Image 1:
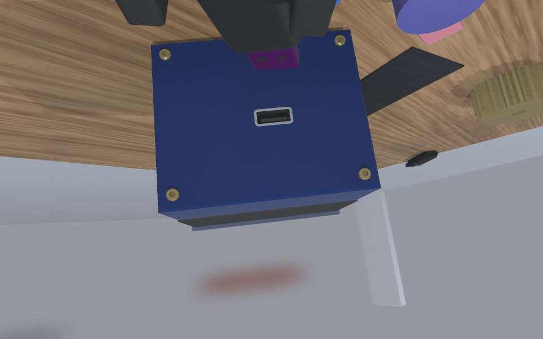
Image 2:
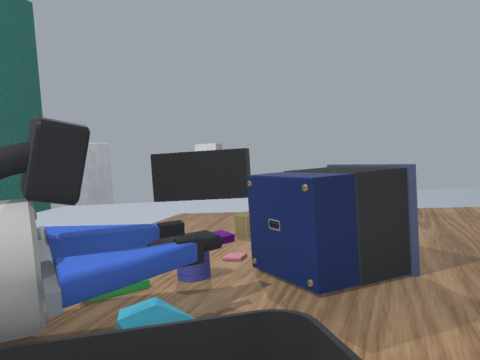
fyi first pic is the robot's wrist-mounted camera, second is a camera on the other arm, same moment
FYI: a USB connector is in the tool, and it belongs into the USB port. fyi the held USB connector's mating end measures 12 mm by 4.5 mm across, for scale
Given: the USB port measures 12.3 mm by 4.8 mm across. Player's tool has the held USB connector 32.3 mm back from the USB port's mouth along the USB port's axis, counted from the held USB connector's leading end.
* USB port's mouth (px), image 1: (273, 116)
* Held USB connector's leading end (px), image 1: (277, 61)
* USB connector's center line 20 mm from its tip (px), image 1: (255, 15)
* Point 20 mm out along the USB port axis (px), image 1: (276, 90)
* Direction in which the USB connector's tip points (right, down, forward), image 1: [0.25, 0.17, 0.95]
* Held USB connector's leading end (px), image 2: (228, 235)
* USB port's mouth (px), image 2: (274, 224)
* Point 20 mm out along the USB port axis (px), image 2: (246, 228)
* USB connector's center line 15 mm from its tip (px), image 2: (208, 239)
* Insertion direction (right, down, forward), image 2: [0.90, -0.09, 0.44]
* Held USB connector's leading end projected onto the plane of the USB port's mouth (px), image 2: (274, 228)
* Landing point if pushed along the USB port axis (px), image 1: (272, 110)
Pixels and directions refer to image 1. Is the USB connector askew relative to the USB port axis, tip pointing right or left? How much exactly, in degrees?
Right, 16.6 deg
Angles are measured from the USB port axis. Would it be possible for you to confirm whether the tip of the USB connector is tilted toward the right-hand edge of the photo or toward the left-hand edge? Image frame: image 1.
It is tilted toward the right-hand edge.
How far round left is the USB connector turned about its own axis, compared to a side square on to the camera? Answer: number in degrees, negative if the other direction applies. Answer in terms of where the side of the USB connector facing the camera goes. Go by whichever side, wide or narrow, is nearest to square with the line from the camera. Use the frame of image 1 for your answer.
24.8
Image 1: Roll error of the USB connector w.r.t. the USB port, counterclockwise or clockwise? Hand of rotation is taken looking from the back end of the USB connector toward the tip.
Clockwise
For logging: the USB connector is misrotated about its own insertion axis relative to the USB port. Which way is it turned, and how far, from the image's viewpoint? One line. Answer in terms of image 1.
clockwise 9.3 degrees
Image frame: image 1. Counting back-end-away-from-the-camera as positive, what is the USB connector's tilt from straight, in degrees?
-4.4 degrees
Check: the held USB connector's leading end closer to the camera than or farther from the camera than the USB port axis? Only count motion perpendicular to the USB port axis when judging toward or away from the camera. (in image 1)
Farther
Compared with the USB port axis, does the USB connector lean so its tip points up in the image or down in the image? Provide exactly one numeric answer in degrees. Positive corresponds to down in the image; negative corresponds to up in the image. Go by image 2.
-2.8
